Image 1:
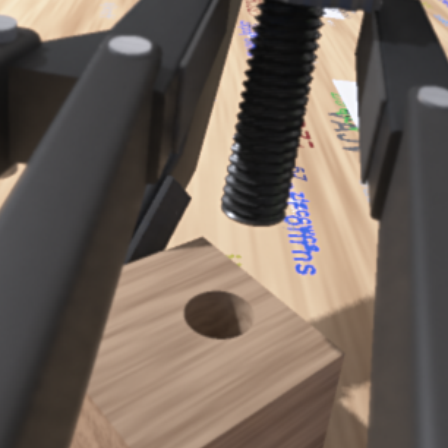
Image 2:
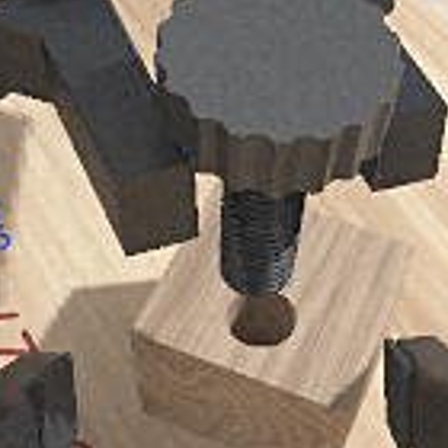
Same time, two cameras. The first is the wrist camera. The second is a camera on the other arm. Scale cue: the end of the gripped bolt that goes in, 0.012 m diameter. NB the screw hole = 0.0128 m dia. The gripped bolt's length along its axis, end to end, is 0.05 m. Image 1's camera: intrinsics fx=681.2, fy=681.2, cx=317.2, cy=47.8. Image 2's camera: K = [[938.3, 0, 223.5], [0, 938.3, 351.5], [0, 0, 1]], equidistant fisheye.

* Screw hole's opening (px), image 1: (219, 313)
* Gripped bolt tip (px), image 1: (252, 212)
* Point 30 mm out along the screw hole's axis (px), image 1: (243, 166)
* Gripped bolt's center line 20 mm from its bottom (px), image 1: (273, 104)
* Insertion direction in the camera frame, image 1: [-0.18, 0.94, 0.29]
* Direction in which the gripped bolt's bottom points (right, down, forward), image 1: [-0.19, 0.96, 0.19]
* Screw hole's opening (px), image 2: (261, 317)
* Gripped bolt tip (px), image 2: (255, 267)
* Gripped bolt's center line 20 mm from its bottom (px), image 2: (263, 194)
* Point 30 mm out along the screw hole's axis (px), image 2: (268, 208)
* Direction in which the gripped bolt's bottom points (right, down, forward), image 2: [-0.03, 0.43, 0.90]
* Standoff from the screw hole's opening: 19.9 mm
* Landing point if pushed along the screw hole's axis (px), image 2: (251, 335)
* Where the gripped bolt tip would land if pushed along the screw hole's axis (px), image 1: (236, 305)

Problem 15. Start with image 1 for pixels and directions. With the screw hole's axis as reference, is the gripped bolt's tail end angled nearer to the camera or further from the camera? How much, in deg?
6 degrees further

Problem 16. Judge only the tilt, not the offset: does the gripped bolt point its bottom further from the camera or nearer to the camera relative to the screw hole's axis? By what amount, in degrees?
6 degrees nearer

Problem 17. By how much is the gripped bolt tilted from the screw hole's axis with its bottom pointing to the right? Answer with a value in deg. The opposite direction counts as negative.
-1

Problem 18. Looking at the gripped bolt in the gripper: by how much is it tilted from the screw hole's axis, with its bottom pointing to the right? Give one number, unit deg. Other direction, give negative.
-1

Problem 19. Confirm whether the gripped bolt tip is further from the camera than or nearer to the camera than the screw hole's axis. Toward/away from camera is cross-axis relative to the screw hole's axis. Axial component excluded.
Further

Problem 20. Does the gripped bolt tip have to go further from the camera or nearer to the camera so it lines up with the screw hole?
Nearer

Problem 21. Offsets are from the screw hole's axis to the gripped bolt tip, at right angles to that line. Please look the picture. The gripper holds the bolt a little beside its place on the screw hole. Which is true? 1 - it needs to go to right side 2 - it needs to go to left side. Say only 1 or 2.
2

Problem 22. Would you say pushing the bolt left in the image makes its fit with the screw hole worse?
No

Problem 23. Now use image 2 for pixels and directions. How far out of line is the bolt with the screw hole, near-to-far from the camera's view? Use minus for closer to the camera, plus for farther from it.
-3.9 mm

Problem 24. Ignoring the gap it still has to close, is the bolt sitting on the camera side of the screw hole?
Yes
